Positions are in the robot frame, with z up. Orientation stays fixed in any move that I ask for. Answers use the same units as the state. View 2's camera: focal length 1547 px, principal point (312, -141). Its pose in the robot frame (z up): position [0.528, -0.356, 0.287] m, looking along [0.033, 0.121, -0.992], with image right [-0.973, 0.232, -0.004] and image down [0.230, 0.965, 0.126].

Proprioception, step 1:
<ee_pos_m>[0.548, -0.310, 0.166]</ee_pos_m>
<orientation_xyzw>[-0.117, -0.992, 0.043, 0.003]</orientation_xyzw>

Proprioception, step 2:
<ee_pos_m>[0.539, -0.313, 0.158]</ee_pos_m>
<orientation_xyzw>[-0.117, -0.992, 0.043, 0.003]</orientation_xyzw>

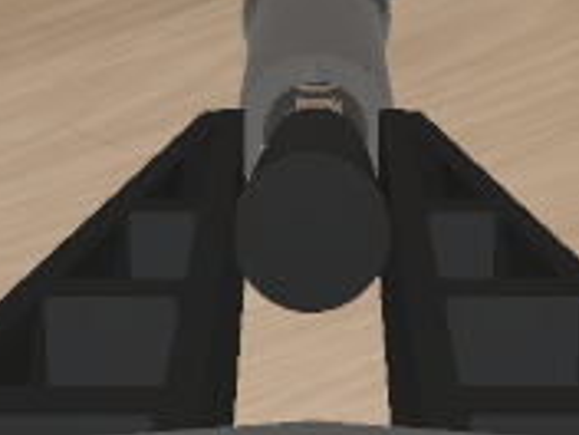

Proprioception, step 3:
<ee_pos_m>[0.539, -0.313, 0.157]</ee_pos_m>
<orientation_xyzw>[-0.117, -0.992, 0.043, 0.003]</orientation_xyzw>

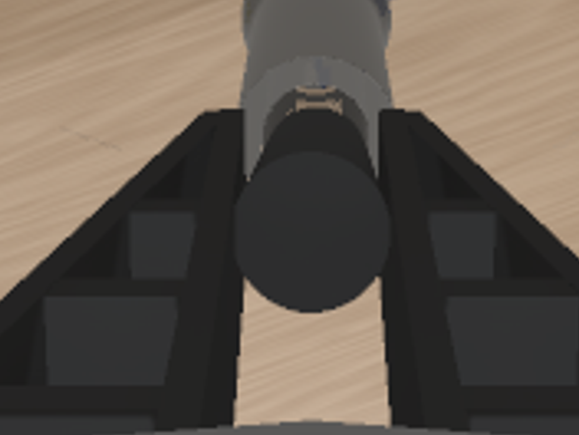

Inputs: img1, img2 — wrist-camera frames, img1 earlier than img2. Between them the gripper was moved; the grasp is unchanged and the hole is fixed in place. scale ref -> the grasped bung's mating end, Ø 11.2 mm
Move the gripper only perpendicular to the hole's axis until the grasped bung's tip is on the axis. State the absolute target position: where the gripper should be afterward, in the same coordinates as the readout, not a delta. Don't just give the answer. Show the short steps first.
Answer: Now at [0.539, -0.313, 0.157]
Move by [0.000, 0.001, 0.000]
x: 0.539 + 0.000 = 0.539
y: -0.313 + 0.001 = -0.312
z: 0.157 + 0.000 = 0.157
Final answer: [0.539, -0.312, 0.157]
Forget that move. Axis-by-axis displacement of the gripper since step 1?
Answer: [-0.009, -0.003, -0.009]
